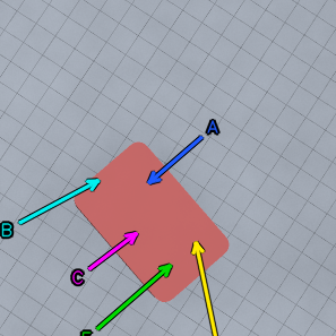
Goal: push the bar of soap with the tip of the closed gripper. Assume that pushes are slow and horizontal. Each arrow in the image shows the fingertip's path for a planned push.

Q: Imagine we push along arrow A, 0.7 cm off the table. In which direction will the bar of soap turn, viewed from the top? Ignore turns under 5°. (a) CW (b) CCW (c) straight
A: b
